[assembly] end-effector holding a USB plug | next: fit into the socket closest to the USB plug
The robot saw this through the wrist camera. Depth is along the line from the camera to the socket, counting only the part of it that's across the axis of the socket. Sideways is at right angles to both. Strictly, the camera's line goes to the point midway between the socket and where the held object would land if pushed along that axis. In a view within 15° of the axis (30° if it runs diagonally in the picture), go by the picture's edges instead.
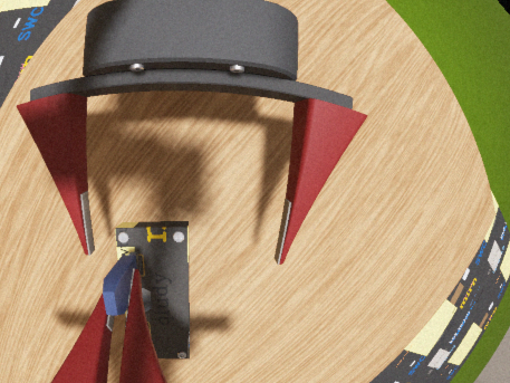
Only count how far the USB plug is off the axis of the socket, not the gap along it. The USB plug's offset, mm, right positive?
-3.0 mm
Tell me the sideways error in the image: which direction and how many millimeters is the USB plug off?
Left, 3.0 mm
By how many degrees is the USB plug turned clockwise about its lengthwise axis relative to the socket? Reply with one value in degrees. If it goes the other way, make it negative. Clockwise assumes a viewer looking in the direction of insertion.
0
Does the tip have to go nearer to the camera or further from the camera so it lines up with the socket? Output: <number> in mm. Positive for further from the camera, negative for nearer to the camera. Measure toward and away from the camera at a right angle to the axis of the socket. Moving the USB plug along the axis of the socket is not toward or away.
+4.4
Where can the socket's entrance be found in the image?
(138, 265)
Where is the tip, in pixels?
(135, 261)
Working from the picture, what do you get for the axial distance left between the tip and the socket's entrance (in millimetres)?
7.6 mm
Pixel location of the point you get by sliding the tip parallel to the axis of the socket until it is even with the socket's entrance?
(137, 257)
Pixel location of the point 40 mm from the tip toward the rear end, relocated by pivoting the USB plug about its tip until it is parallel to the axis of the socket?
(115, 294)
